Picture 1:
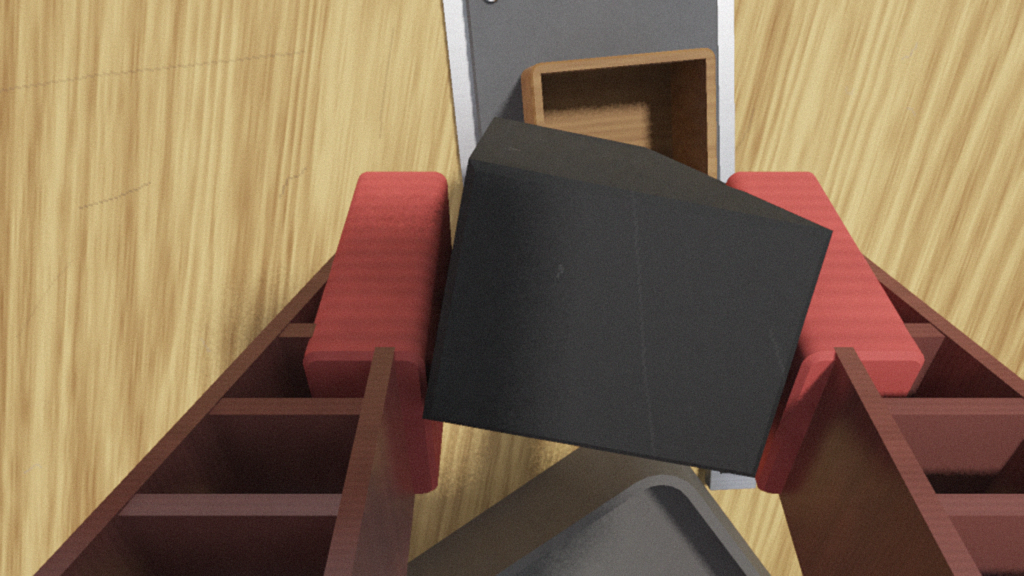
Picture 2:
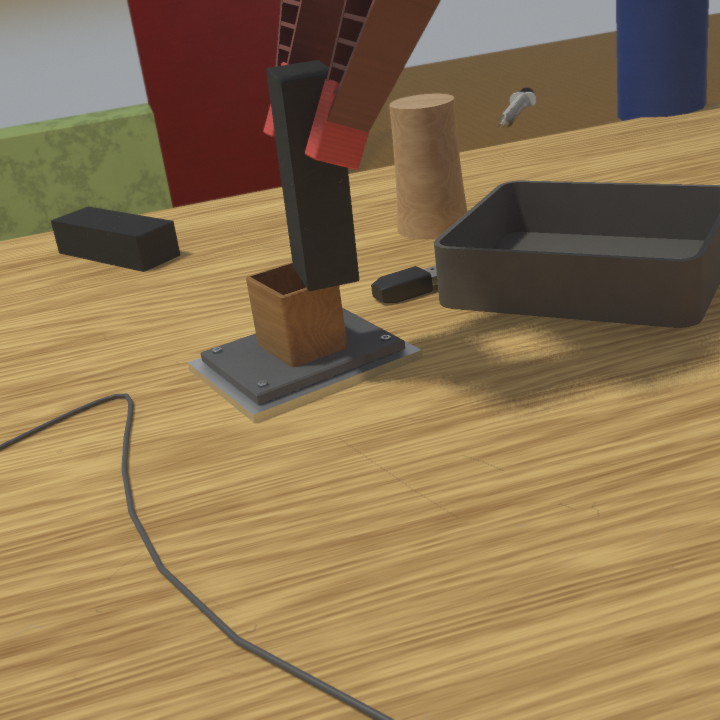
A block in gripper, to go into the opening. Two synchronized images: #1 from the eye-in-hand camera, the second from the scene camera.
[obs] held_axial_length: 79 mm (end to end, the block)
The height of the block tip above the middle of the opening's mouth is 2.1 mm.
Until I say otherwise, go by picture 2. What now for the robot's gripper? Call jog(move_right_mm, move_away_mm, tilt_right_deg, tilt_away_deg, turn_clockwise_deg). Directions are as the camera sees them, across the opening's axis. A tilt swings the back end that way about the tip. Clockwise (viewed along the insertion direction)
jog(-13.6, 8.1, -1, 2, -16)
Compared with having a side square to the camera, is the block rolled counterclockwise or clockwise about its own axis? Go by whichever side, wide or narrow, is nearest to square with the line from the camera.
Counterclockwise
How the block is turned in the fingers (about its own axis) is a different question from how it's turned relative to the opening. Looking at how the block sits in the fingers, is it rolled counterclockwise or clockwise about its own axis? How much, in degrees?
Clockwise, 11 degrees
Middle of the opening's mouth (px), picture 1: (626, 131)
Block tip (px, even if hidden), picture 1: (557, 188)
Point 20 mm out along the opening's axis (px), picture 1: (652, 138)
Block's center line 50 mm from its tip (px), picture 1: (583, 247)
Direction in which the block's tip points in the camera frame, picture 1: [0.00, -0.26, 0.96]
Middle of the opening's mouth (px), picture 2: (291, 277)
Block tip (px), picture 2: (325, 274)
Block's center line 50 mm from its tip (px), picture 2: (310, 150)
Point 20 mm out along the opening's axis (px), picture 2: (283, 229)
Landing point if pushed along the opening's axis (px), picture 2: (326, 279)
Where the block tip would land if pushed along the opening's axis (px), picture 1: (556, 186)
